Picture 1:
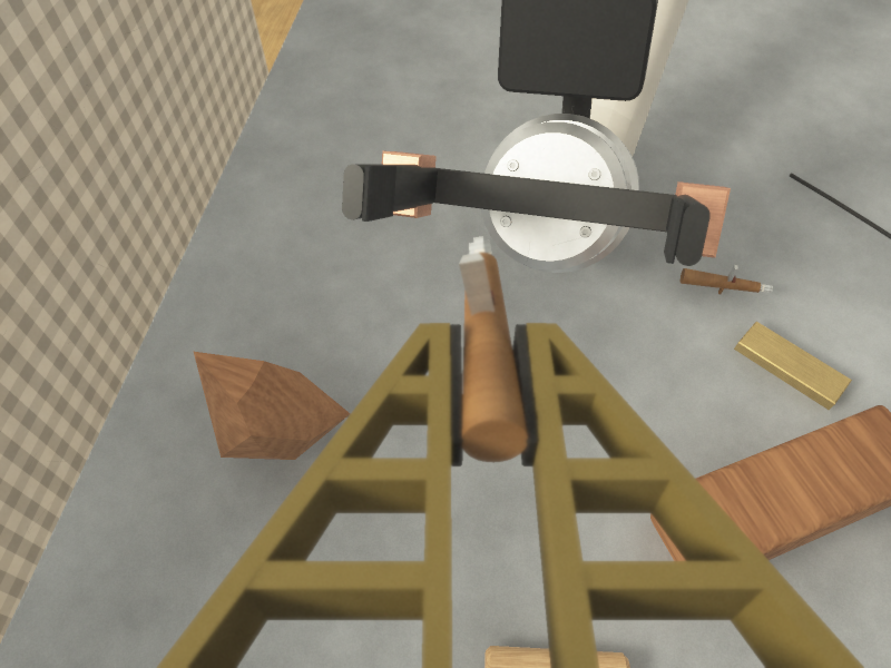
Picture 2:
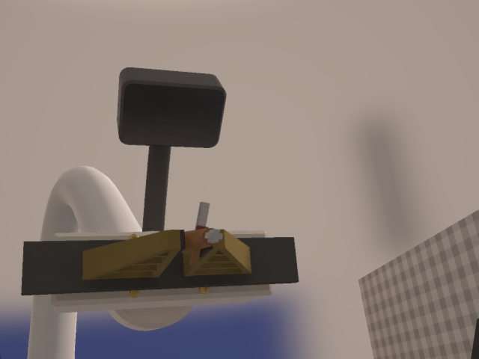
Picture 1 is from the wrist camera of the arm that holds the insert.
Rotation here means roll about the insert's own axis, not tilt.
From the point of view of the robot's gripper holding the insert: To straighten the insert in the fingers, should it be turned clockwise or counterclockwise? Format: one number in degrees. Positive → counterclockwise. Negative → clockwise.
-12
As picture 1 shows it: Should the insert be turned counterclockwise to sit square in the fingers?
No
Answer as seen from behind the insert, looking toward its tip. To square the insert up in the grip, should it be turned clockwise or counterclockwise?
Clockwise
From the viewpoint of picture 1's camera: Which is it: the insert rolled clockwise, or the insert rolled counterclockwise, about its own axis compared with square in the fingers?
Counterclockwise
